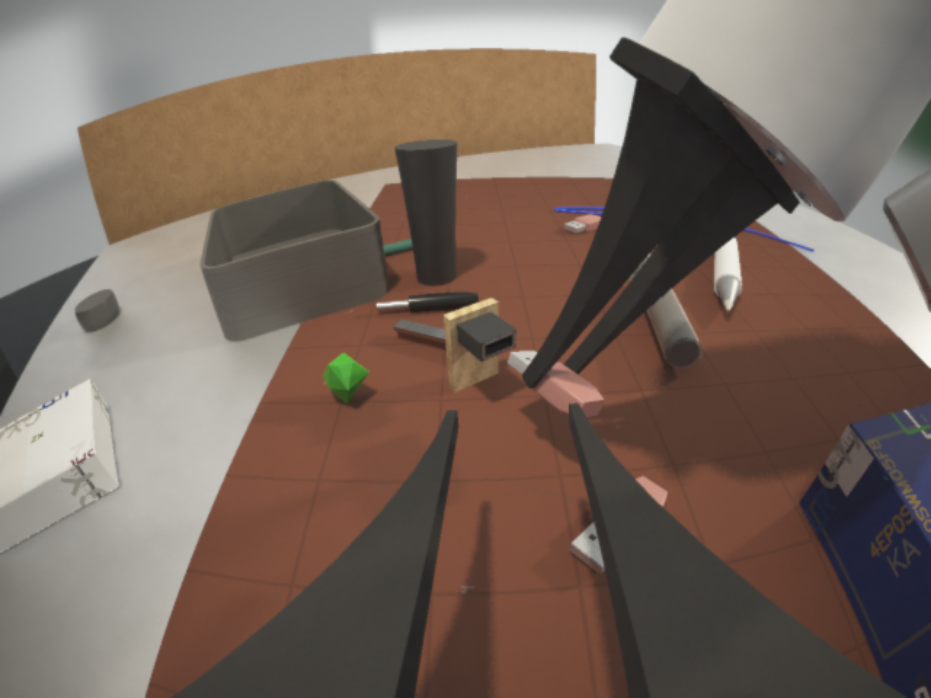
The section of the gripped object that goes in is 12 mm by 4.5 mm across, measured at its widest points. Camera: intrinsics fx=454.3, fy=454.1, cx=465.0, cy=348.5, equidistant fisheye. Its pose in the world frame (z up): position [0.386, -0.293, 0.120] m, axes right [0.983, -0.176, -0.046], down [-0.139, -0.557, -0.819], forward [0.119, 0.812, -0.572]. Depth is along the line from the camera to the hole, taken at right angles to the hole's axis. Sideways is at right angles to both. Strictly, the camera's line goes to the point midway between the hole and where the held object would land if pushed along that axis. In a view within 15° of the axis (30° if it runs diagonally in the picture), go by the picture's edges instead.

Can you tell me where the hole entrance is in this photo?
(499, 345)
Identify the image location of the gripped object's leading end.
(521, 356)
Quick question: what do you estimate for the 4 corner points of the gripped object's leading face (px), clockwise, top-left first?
(510, 351), (535, 351), (531, 362), (506, 362)
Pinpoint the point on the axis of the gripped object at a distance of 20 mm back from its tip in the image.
(559, 385)
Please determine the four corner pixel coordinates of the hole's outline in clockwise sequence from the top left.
(484, 345), (513, 334), (512, 345), (484, 357)
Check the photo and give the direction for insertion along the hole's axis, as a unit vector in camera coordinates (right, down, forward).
[-0.54, -0.46, 0.70]
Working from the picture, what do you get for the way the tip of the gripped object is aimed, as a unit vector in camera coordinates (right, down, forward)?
[-0.54, -0.44, 0.72]
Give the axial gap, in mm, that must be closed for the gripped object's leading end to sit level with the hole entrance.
8.6 mm
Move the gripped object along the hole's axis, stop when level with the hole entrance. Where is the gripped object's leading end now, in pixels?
(506, 345)
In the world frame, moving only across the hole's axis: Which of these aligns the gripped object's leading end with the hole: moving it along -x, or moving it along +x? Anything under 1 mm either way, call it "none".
-x
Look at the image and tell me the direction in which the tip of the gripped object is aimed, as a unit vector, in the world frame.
[-0.38, 0.92, -0.02]
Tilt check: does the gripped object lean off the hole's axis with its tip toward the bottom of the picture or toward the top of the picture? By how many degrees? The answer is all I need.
1 deg down
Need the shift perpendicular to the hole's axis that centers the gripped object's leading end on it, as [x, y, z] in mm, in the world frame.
[-3.1, -1.3, 1.5]
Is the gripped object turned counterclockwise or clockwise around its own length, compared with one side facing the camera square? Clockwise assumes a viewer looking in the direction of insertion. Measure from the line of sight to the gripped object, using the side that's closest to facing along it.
counterclockwise
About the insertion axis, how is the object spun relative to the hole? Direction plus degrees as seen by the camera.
CW 22°
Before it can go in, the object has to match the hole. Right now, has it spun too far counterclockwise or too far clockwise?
clockwise
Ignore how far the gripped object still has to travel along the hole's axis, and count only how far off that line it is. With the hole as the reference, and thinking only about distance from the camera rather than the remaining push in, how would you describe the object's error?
Further from the camera than the target
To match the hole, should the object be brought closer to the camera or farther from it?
Closer
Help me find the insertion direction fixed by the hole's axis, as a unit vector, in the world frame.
[-0.38, 0.92, 0.00]
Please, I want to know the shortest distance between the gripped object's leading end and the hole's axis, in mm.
3.7
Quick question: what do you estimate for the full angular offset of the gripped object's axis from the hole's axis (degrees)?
1
